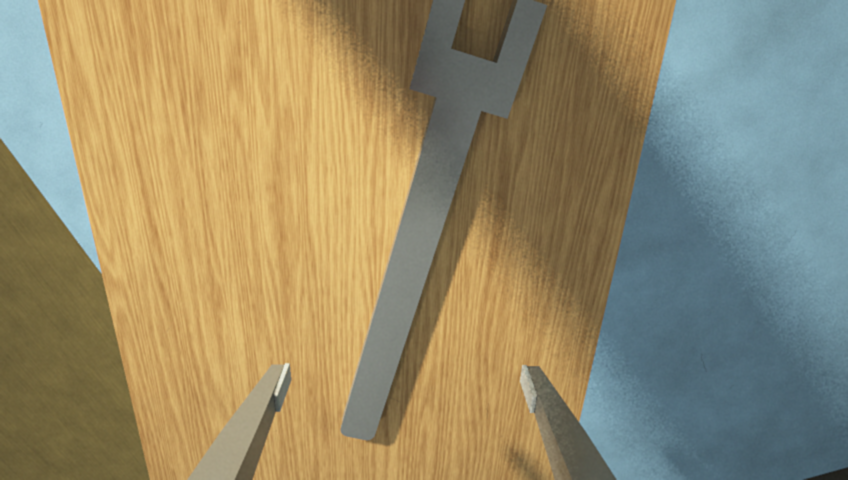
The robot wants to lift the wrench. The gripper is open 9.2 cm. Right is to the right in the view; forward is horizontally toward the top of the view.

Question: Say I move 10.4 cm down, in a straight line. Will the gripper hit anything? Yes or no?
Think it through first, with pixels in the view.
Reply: Path of the gripper's tip: (406, 372) to (408, 261)
Height above the table: 11.7 cm to 1.2 cm
Nothing is in the way.
Answer: No

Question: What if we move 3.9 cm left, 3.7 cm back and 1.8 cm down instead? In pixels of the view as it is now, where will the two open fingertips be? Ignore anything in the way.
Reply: (224, 412) and (423, 413)

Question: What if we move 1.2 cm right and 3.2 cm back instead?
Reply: (328, 433) and (542, 433)
